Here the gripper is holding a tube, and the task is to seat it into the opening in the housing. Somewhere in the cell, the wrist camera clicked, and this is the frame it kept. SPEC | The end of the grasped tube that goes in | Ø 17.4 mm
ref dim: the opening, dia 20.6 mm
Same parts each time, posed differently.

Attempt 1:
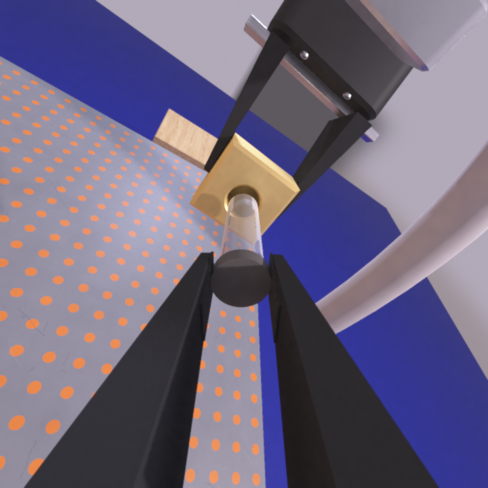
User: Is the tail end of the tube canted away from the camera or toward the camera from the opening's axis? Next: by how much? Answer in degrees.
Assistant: 0°
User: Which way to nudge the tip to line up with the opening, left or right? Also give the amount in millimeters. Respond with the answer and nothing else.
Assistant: 0 mm
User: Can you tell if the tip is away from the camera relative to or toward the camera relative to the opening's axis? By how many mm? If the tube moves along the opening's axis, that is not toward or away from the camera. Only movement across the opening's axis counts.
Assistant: 0 mm
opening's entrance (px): (243, 202)

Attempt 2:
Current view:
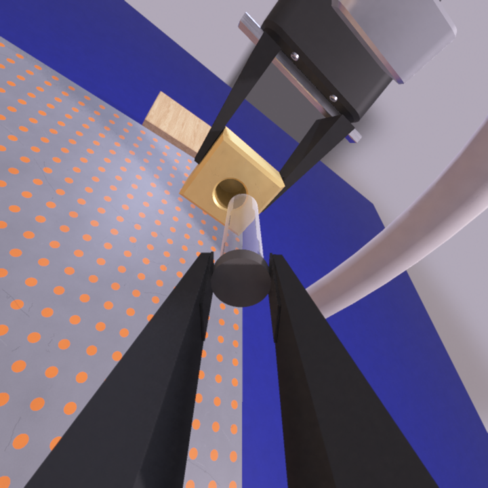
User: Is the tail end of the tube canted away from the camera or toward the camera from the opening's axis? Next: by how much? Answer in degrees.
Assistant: toward, 2°
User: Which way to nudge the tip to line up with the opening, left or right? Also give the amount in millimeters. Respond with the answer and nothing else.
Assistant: left, 8 mm
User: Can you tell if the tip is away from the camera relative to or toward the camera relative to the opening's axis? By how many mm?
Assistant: 0 mm
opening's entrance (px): (230, 195)

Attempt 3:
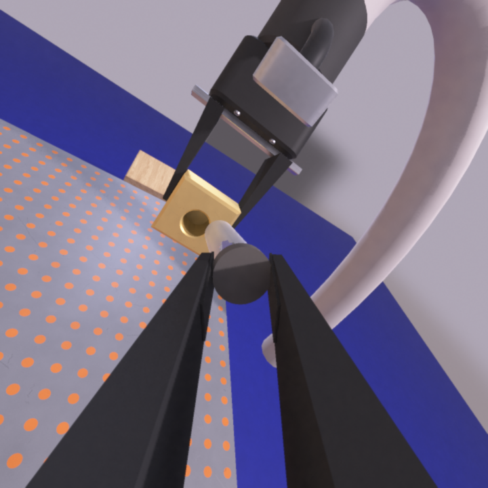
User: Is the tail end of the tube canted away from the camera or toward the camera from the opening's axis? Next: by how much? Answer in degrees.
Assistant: toward, 8°
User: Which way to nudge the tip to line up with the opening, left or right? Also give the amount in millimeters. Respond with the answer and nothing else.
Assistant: left, 16 mm
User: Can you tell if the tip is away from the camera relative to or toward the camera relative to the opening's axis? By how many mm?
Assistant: toward, 9 mm
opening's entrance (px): (195, 224)

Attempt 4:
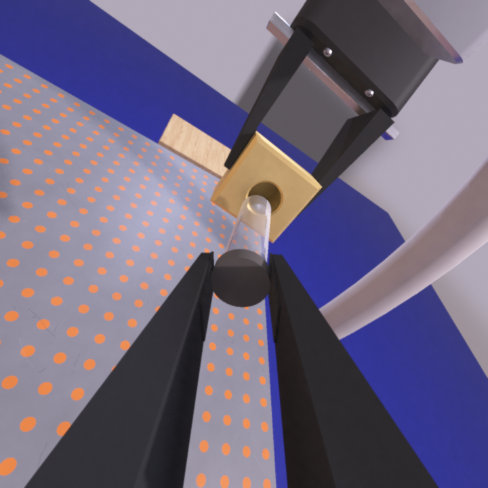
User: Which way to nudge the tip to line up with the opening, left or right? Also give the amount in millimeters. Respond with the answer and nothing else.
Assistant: right, 6 mm
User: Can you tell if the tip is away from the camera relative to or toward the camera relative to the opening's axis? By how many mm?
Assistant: away, 2 mm
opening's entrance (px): (264, 199)

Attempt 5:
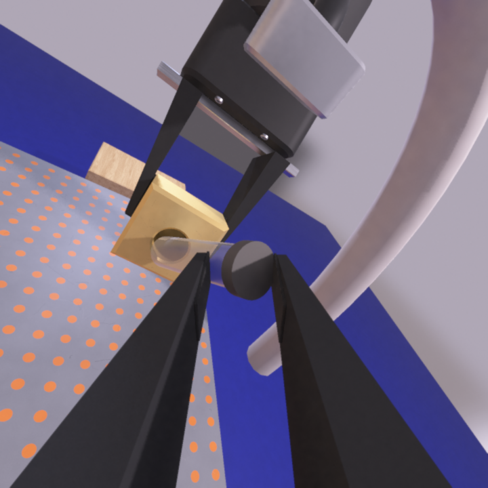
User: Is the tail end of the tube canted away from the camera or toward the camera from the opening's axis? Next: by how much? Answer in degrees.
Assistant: toward, 22°
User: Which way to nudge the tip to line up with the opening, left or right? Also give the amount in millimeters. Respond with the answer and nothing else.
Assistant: right, 2 mm
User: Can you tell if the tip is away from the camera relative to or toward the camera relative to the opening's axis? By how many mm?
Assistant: away, 1 mm
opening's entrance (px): (170, 246)

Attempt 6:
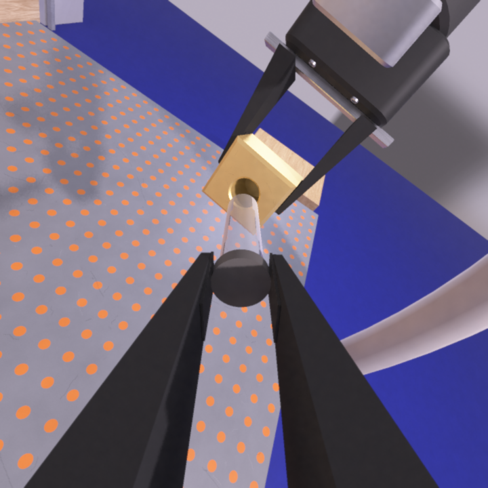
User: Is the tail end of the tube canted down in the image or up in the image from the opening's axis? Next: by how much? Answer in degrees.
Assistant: down, 4°
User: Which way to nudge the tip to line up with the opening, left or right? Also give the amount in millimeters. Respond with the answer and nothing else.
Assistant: left, 9 mm
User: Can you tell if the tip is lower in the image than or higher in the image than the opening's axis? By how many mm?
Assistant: lower, 1 mm
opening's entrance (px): (244, 193)

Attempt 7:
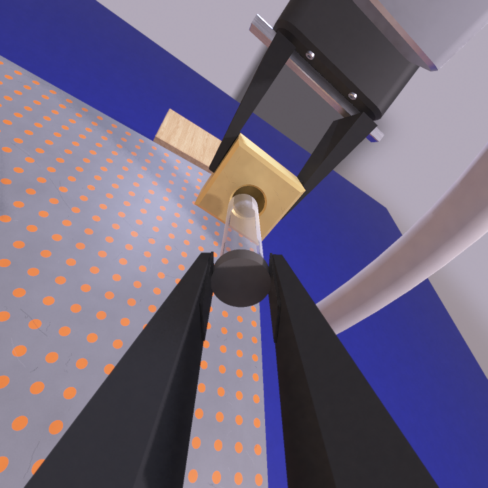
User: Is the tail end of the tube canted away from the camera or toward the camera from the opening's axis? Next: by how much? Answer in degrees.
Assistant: 0°
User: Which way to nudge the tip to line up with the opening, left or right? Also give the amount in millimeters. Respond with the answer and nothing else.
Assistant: right, 3 mm
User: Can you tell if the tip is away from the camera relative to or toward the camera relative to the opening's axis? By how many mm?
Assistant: 0 mm
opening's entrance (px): (248, 202)
